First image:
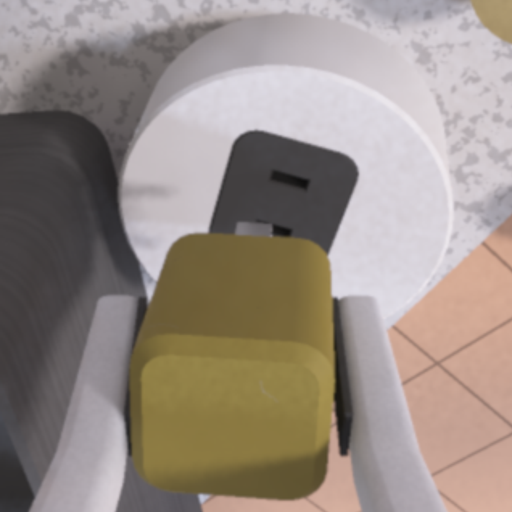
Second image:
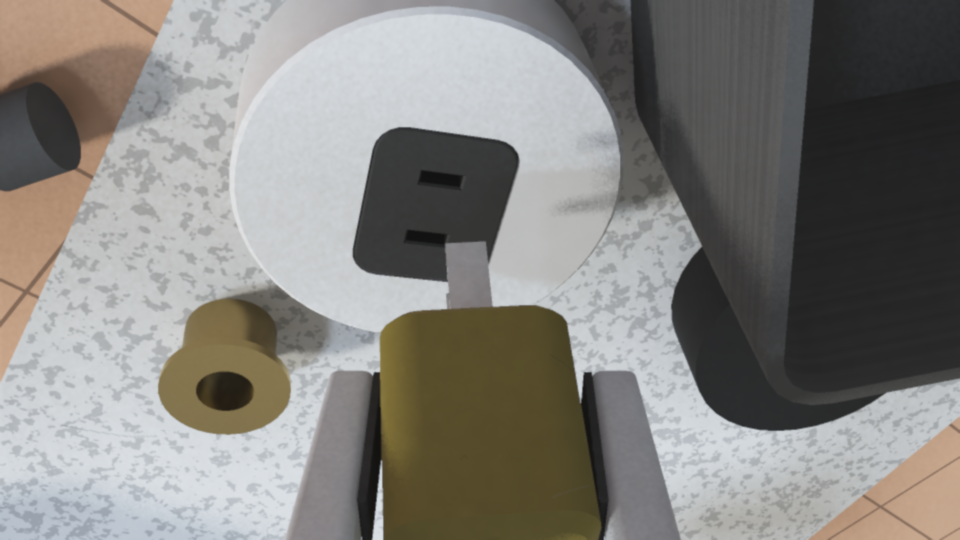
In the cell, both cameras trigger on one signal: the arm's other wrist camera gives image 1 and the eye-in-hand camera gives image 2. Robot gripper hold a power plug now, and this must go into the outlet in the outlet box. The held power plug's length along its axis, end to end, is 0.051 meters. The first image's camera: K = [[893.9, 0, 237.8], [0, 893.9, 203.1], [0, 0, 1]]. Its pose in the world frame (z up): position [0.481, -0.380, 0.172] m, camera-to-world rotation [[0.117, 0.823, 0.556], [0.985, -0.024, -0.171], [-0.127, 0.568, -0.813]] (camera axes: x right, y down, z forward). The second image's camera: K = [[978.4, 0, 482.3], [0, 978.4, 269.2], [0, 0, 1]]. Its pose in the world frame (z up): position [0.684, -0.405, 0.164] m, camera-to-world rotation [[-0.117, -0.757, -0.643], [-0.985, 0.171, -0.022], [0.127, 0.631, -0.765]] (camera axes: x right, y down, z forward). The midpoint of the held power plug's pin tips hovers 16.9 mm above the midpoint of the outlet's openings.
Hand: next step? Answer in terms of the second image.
Tilt the power plug's rear end 4° right and 11° toward the camera, pivoting on its tip. Twist it 14° clockwise, as seen from its rear end. Shift the power plug 3.5 mm left. Then push it straight in.
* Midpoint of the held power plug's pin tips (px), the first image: (253, 256)
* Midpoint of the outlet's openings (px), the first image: (280, 205)
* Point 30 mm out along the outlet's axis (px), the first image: (265, 304)
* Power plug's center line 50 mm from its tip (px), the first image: (229, 425)
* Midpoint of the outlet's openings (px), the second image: (434, 210)
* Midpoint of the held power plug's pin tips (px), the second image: (465, 269)
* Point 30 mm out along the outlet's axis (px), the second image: (451, 325)
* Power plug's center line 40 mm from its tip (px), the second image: (485, 496)
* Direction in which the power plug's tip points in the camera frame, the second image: [-0.08, -0.77, 0.63]
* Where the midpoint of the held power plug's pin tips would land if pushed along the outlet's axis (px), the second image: (454, 208)
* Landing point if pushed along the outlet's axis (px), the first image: (263, 204)
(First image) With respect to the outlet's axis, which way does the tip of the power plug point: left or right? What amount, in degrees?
Left, 1°
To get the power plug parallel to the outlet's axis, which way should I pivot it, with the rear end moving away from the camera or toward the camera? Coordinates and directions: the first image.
Away
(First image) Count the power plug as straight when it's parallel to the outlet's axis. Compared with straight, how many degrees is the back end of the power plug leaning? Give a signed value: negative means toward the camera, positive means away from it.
-11°
